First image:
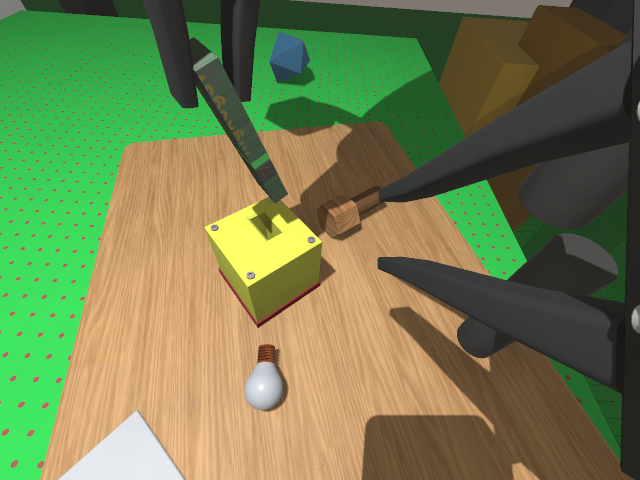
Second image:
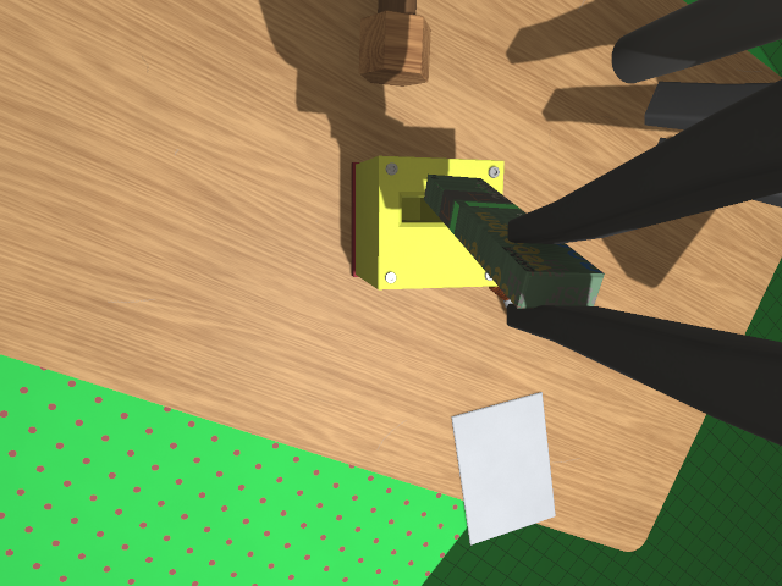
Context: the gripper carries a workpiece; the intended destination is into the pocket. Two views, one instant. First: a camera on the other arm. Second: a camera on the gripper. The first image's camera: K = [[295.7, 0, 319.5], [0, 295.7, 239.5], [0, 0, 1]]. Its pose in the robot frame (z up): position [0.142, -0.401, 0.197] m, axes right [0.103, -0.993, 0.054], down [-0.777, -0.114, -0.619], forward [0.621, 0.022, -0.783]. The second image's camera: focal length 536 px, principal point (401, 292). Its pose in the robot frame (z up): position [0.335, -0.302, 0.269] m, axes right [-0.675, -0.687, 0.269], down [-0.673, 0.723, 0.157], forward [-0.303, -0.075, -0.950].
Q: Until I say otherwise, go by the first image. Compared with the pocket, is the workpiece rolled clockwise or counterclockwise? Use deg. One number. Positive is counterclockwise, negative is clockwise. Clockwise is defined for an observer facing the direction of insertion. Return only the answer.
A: -2
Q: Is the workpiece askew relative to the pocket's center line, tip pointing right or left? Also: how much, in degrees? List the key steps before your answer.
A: Tip at (273, 189)
50 mm back along its center line: (239, 130)
If it were straight, that would be at (266, 117)
The difference has a component of 28.3 px left
At about 1.97 px/mm, that's 28.3 / 1.97 = 14.4 mm
Its rear end leans asin(14.4 / 50) = 17° that way, so its tip points right
Final answer: Right, 17°
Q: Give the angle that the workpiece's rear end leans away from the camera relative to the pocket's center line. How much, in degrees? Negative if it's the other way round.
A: -8
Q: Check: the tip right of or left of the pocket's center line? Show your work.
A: Tip at (273, 189), pocket at (265, 224)
Gap along the axis ≈ 28.7 mm
Pushed straight in, it lands at (275, 219)
Its miss has a component of 10.7 px right
Scale that way ≈ 1.4 px/mm
Offset = 10.7 / 1.4 = 7.6 mm
Final answer: Right
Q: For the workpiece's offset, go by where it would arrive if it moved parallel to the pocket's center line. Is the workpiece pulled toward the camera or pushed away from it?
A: pushed
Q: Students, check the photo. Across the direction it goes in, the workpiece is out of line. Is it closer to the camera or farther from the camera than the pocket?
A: Farther
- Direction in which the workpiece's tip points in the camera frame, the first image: [0.21, 0.45, 0.87]
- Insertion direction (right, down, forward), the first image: [-0.05, 0.62, 0.78]
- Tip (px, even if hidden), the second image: (451, 188)
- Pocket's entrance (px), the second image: (428, 209)
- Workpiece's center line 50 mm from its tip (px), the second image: (501, 234)
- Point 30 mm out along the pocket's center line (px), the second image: (452, 210)
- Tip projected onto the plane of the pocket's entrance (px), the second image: (429, 190)
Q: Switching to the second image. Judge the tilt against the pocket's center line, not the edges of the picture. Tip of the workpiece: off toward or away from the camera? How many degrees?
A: Away, 2°
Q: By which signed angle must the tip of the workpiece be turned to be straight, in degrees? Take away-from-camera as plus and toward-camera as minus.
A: -2°
